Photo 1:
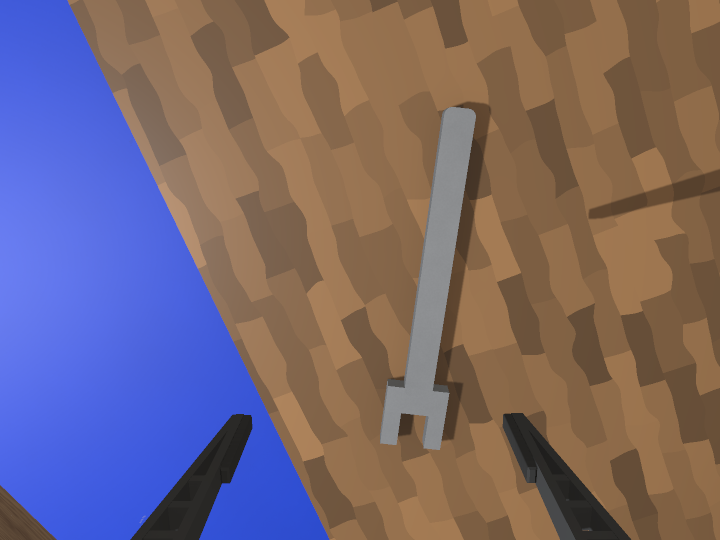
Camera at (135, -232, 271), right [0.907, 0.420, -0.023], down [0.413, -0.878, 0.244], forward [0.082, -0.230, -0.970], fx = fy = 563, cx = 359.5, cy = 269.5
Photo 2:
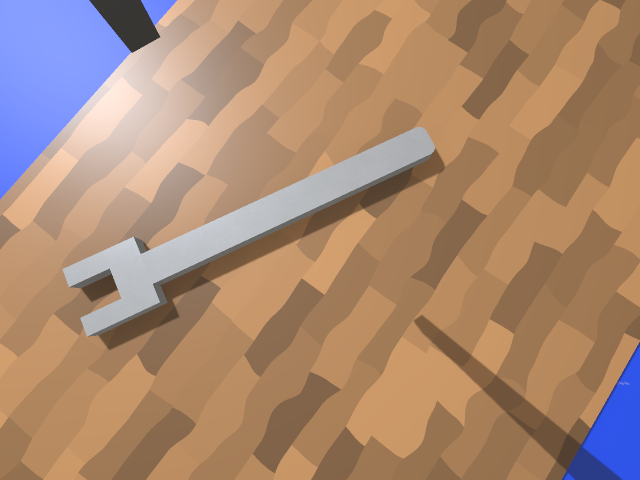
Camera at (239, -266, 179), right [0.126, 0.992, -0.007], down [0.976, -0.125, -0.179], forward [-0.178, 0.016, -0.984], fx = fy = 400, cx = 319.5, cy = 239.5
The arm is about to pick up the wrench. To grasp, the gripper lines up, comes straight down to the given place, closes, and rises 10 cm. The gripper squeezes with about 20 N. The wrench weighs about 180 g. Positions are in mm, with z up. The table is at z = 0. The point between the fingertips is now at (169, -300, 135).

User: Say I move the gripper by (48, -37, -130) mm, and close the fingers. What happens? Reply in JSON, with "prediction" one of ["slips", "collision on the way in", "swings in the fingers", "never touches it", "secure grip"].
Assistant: {"prediction": "secure grip"}

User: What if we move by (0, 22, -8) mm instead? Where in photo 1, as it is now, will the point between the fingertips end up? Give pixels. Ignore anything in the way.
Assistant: (409, 340)

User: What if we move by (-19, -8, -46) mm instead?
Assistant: (316, 350)

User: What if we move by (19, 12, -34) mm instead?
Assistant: (445, 359)

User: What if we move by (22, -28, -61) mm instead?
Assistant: (395, 421)
